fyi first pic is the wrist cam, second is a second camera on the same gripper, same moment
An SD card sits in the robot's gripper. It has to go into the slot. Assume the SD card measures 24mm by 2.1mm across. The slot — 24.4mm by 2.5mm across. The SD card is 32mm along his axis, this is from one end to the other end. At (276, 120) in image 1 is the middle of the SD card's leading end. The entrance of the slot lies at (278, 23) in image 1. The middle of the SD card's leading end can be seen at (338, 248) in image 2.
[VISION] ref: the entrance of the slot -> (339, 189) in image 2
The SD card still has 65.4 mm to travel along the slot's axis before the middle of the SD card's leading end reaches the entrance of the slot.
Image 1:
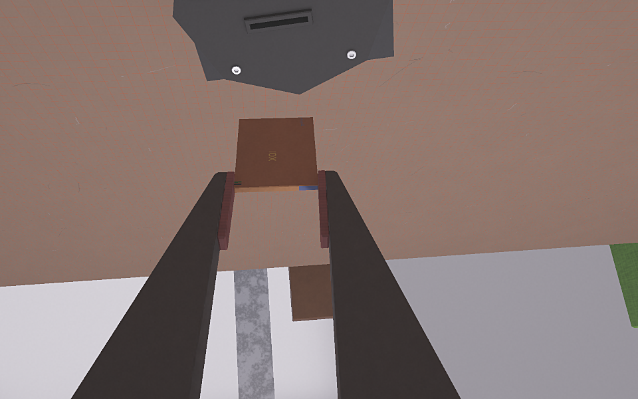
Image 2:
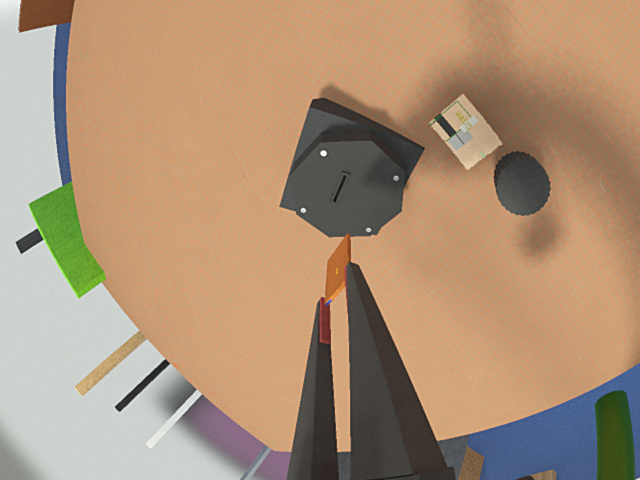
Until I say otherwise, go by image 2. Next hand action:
Roll the SD card 8 deg anticlockwise, as seen from its back end. Then slide it straight in.
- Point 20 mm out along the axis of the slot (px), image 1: (278, 48)
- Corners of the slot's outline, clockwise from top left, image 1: (249, 24), (307, 16), (308, 21), (250, 29)
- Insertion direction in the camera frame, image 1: [-0.04, -0.72, 0.69]
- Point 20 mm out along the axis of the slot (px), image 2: (339, 203)
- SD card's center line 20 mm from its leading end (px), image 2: (337, 274)
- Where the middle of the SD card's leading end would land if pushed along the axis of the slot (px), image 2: (339, 189)
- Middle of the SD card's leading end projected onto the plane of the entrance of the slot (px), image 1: (278, 22)
